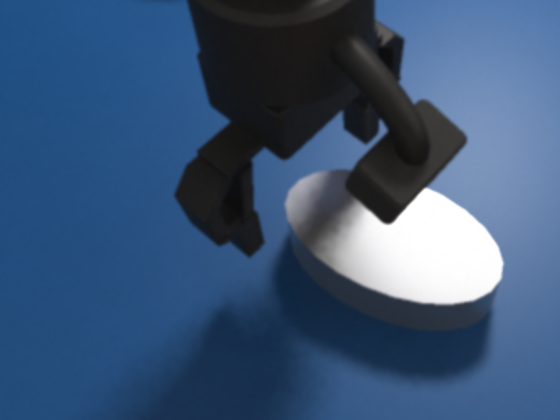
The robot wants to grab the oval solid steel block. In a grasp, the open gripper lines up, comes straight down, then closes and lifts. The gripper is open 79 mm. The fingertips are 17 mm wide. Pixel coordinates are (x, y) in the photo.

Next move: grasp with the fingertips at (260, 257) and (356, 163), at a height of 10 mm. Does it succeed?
No.
